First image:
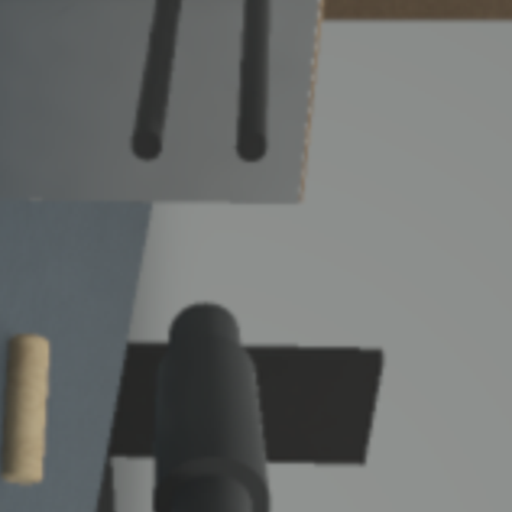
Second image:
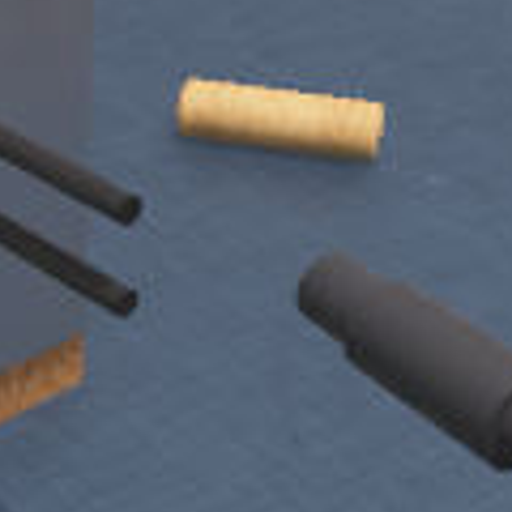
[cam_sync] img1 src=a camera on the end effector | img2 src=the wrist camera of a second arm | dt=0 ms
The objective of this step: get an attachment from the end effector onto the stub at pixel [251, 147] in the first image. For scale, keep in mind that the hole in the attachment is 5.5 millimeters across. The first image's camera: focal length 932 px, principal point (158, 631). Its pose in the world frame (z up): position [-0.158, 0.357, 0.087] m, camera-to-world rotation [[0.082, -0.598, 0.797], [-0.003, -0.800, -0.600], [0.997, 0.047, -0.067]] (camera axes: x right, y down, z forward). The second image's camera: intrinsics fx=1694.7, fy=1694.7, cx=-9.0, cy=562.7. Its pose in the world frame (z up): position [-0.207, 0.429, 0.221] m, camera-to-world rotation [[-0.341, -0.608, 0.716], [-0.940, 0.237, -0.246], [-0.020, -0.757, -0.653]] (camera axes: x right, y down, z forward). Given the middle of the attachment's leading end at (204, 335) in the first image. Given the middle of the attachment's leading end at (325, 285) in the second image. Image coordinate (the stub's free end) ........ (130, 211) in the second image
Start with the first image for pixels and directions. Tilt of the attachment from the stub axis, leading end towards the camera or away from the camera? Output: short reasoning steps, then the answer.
If it were straight, the attachment would be seen about 39° from end-on
It's seen about 26° from end-on
Its rear end leans 39 - 26 = 13° towards the camera, so its leading end points away from the camera
So: Away

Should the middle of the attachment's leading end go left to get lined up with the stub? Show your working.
Leading end at (204, 335), stub at (251, 147)
Gap along the axis ≈ 29.0 mm
Pushed straight on, it lands at (212, 227)
Its miss has a component of 34.4 px left
Scale that way ≈ 5.94 px/mm
Offset = 34.4 / 5.94 = 5.8 mm
So: No

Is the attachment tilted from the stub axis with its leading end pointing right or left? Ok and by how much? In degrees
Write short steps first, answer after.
Leading end at (204, 335)
30 mm back along its center line: (208, 438)
If it were straight, that would be at (193, 476)
The difference has a component of 13.3 px right
At about 7.28 px/mm, that's 13.3 / 7.28 = 1.8 mm
Its rear end leans asin(1.8 / 30) = 3° that way, so its leading end points left
So: Left, 3°

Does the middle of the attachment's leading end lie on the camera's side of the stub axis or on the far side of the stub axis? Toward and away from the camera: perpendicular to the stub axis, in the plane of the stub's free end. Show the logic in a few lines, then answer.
The first image: leading end at (204, 335), stub at (251, 147)
The second image: leading end at (325, 285), stub at (130, 211)
Let g be the gap along the axis, d the offset away from the first image's camera, and s the offset to the right in the first image
s ≈ -5.8 mm
In the first image it looks 26.4 mm out along the axis: 0.48 g + 0.88 d + 0.03 s = 26.4
In the second image it looks 31.9 mm out along the axis: 0.78 g + 0.5 d - 0.38 s = 31.9
Solving: g = 28.8 mm, d = 14.5 mm
So: Far side
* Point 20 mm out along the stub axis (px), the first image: (248, 219)
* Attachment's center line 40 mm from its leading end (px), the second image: (498, 405)
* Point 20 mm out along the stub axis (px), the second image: (220, 260)
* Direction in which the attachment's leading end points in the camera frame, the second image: [-0.45, -0.53, 0.72]
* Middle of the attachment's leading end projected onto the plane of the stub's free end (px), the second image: (193, 215)

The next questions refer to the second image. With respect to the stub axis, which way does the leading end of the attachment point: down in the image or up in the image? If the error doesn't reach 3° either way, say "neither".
Up
